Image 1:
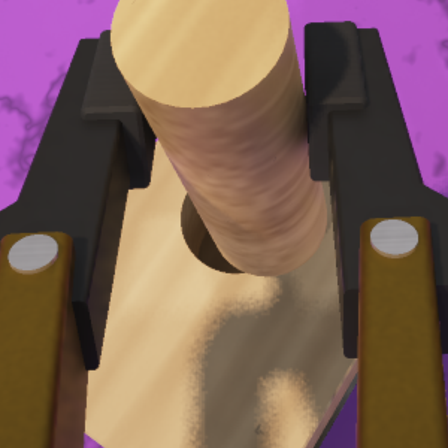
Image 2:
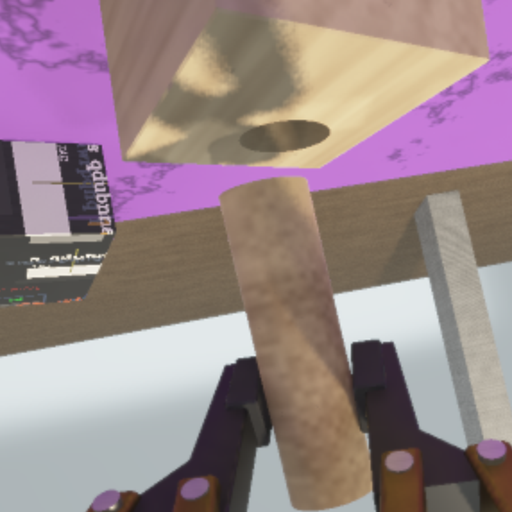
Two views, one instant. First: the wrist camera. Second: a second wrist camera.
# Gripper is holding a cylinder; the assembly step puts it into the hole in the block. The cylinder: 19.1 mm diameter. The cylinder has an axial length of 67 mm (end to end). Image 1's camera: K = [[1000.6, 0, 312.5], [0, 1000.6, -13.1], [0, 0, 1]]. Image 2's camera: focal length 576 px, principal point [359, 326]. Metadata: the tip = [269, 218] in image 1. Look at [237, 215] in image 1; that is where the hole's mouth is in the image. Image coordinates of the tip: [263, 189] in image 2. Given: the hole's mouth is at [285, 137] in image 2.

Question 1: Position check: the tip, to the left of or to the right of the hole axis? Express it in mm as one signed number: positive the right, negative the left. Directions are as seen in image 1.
6.0
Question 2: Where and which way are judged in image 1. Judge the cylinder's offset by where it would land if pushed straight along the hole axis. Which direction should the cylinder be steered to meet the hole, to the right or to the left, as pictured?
It should be steered to the left.
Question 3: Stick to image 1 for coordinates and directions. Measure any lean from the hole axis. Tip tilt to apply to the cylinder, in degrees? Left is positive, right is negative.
+4.7°
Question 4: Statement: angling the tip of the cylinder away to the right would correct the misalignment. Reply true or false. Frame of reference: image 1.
false
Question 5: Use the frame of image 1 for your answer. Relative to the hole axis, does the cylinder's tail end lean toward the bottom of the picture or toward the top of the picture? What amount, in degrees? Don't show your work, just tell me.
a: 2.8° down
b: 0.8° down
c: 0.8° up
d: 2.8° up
d
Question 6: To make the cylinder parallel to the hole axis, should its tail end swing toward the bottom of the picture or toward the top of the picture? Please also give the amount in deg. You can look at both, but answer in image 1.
down, 2.8°
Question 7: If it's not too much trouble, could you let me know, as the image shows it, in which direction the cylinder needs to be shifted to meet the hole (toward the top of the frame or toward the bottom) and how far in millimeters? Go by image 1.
Toward the top of the frame, 3.3 mm
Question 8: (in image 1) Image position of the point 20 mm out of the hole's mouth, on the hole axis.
[230, 183]
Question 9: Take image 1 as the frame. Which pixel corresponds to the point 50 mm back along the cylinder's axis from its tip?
[223, 92]
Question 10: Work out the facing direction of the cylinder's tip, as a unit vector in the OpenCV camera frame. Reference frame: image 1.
[0.07, 0.50, 0.86]
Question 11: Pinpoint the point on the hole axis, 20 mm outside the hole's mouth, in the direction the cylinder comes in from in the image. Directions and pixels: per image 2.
[298, 227]
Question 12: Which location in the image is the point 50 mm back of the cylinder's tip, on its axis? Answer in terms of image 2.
[315, 416]
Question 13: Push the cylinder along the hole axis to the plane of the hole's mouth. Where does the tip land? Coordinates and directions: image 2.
[255, 136]
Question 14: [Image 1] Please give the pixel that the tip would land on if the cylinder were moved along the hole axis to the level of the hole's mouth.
[271, 234]
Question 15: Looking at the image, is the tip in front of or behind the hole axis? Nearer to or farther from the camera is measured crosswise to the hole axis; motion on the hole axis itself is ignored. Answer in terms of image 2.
in front
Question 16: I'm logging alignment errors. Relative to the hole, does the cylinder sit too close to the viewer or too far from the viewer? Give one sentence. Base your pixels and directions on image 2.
It sits too close to the viewer.
